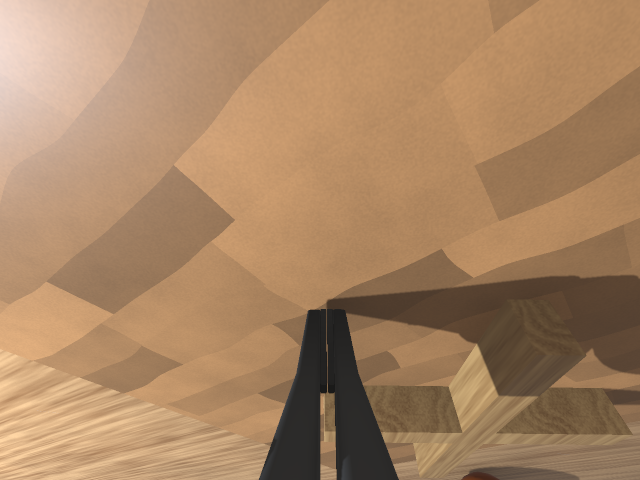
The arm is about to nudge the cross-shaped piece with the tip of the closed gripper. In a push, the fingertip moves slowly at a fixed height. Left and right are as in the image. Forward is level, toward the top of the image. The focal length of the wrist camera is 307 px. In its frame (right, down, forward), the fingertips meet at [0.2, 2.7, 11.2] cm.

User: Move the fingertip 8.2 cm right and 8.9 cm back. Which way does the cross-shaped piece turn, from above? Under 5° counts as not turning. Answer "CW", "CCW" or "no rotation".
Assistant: no rotation

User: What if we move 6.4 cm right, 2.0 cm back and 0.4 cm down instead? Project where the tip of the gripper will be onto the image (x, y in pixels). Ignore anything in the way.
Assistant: [480, 334]

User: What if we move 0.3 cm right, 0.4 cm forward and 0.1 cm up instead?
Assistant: [336, 310]
